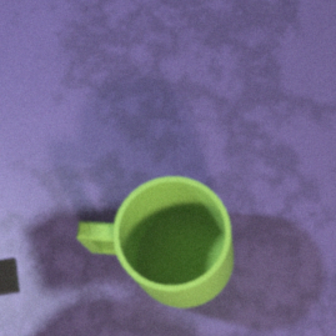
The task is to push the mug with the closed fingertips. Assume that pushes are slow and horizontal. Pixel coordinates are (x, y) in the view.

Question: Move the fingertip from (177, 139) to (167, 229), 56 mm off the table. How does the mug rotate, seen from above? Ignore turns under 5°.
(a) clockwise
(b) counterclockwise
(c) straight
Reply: c
